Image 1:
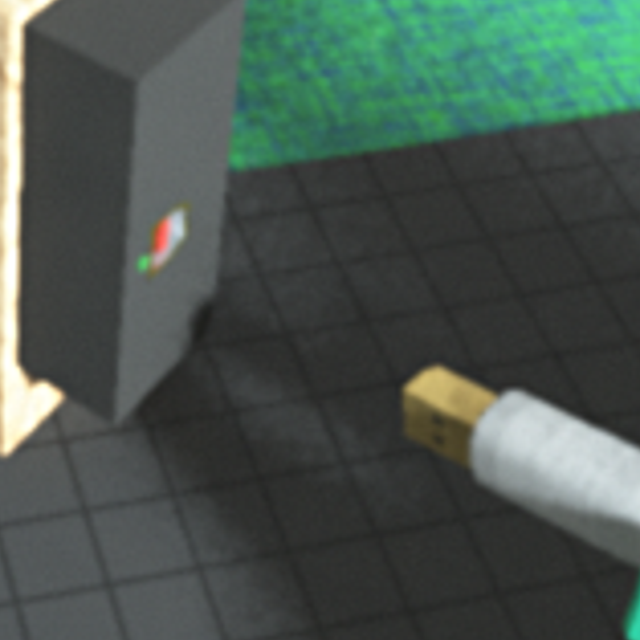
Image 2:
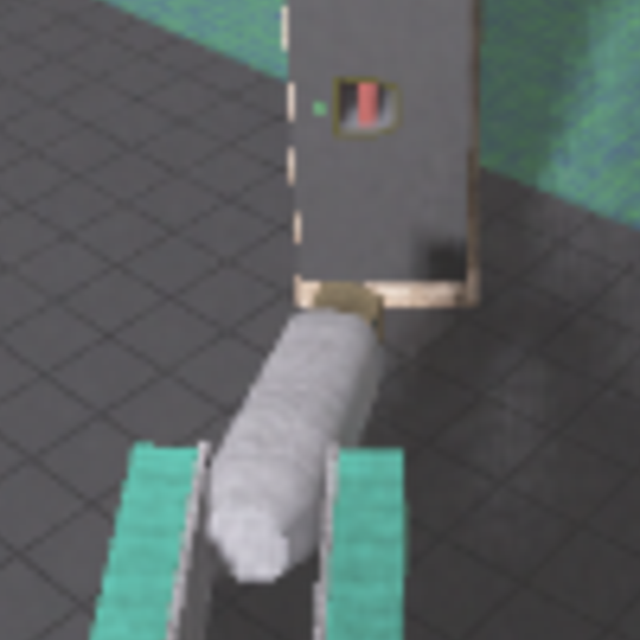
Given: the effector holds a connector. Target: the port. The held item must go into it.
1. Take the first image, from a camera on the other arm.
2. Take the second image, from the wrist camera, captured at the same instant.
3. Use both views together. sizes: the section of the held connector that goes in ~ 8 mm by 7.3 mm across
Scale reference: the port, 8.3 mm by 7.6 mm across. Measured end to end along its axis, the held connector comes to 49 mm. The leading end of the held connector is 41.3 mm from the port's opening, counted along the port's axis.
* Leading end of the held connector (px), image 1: [420, 397]
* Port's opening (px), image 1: [168, 236]
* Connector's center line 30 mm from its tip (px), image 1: [615, 496]
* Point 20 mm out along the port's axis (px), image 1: [288, 301]
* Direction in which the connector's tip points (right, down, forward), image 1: [-0.67, -0.30, 0.67]
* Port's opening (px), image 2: [365, 107]
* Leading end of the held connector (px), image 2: [353, 312]
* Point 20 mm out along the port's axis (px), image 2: [360, 184]
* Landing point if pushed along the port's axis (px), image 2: [366, 133]
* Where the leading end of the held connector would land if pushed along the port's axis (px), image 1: [166, 258]
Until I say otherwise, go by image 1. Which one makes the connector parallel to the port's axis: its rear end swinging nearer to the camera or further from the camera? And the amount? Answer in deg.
Further, 15°
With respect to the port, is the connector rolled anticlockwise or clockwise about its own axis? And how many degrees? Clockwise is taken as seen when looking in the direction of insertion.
Unclear from this view: probably between 23° clockwise and 6° anticlockwise. I'd look again from closer, or from another side.
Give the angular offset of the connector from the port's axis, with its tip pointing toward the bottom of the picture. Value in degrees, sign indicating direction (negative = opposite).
2
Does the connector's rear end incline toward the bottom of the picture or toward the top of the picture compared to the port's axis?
Up
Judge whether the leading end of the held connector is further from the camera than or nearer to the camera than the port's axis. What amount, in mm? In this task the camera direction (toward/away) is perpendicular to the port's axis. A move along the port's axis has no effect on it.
Further, 3.2 mm
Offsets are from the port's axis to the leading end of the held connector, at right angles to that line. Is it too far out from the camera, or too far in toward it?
Too far out from the camera, 3.2 mm.
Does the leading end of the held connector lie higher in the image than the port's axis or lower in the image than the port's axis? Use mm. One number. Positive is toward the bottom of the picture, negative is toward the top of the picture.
2.8
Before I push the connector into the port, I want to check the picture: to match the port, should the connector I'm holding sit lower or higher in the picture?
higher
